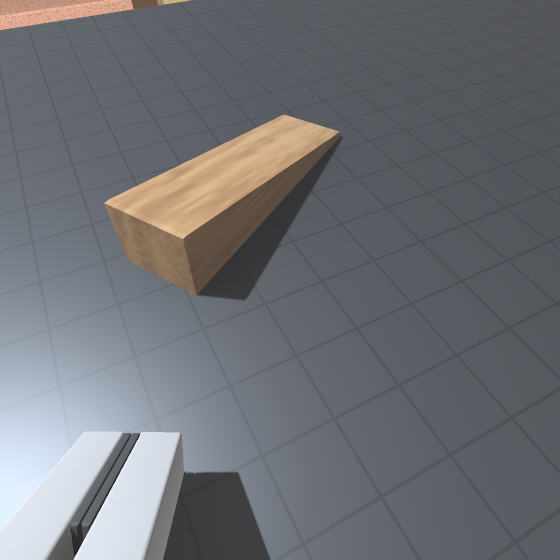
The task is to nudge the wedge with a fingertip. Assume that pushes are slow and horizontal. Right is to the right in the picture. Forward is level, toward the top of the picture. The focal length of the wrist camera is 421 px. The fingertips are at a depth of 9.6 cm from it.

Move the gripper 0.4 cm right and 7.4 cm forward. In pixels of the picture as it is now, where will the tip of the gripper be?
[193, 229]

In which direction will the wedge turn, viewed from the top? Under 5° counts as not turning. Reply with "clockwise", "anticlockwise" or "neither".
neither
